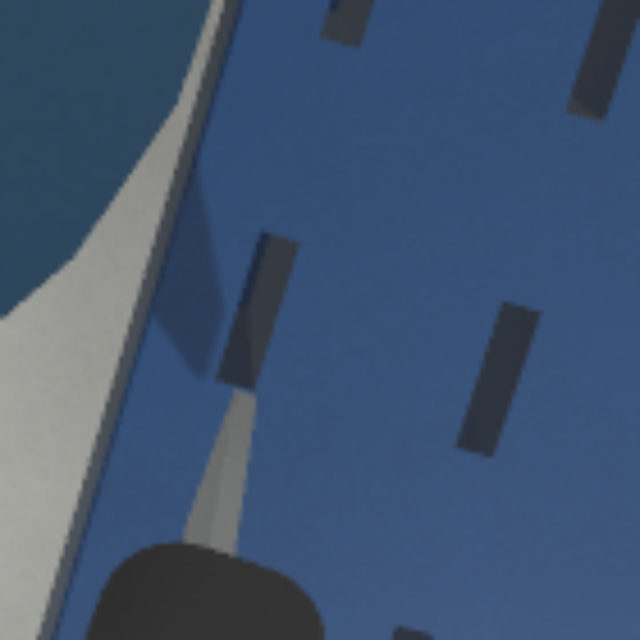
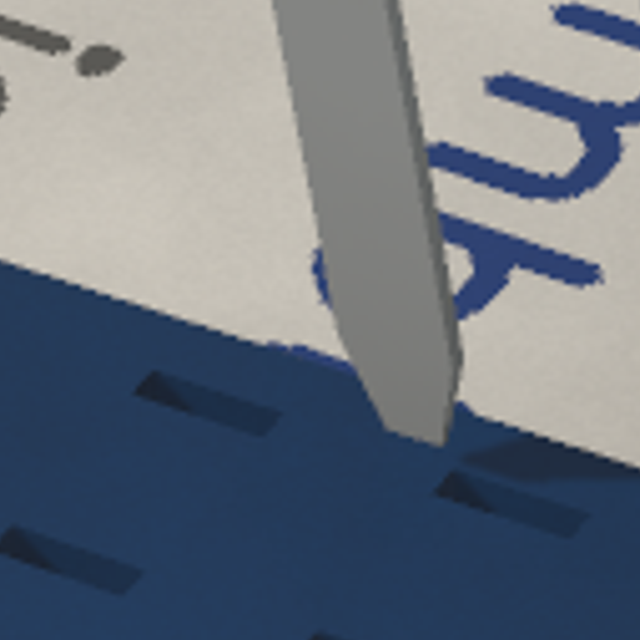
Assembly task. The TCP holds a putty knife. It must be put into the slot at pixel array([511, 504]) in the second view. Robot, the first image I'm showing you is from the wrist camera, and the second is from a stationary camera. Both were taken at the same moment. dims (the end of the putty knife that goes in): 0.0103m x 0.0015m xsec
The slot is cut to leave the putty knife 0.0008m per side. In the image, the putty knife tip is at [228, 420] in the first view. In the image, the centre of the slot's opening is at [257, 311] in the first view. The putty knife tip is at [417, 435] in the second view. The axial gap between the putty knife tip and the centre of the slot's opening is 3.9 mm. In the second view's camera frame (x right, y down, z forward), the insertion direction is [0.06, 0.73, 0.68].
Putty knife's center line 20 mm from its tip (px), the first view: [210, 523]
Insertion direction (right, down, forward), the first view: [-0.07, -0.23, 0.97]
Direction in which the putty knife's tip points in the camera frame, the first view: [0.00, -0.29, 0.96]
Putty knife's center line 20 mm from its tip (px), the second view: [374, 210]
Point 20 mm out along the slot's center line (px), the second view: [482, 294]
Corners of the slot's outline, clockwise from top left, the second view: [453, 468], [591, 514], [570, 540], [431, 494]
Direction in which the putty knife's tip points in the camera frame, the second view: [0.10, 0.78, 0.62]
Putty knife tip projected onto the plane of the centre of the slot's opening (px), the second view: [423, 474]
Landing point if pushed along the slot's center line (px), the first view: [228, 406]
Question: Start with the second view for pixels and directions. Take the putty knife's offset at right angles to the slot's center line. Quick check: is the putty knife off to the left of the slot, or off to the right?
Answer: It's off to the left.
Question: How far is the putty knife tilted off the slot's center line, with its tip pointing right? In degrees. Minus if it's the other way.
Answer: 2
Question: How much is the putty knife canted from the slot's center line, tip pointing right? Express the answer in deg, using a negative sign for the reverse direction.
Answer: 2
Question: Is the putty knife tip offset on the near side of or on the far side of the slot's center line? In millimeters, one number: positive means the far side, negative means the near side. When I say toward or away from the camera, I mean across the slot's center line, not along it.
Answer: 4.5
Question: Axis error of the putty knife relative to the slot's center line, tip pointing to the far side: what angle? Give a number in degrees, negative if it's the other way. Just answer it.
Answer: -5
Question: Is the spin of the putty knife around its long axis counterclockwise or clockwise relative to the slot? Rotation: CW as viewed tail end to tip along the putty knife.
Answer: Clockwise
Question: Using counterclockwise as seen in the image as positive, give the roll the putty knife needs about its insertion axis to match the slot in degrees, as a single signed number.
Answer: 3
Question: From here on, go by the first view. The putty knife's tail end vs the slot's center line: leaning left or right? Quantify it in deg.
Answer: 4 deg left
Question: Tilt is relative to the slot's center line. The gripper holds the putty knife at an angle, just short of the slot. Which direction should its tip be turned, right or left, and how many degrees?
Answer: Left, 4 degrees
